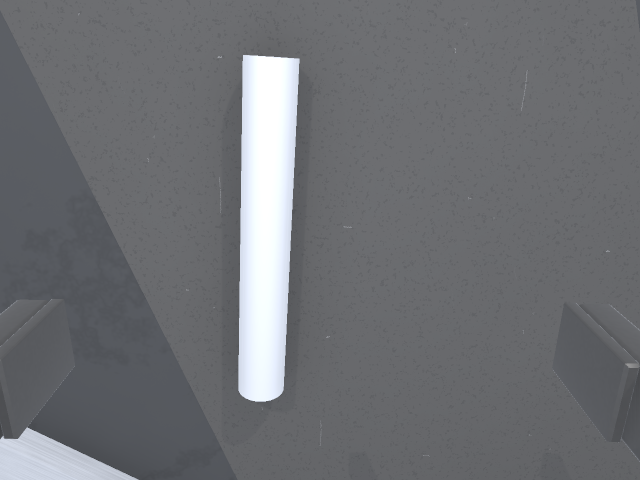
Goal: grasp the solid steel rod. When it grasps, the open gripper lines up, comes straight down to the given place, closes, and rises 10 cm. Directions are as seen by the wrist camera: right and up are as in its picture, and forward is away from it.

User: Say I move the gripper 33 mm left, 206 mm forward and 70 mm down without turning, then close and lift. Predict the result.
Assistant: It swings in the fingers, since they grip too far from its center of mass.

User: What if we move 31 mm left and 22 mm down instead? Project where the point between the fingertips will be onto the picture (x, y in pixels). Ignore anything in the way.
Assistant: [150, 450]

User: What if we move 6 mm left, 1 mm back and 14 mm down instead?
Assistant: [285, 407]

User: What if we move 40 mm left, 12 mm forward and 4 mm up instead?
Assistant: [127, 305]

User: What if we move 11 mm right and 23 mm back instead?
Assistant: [388, 361]

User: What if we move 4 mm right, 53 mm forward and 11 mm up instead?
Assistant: [328, 263]

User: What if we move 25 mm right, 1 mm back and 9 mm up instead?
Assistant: [447, 287]

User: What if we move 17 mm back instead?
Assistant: [313, 353]
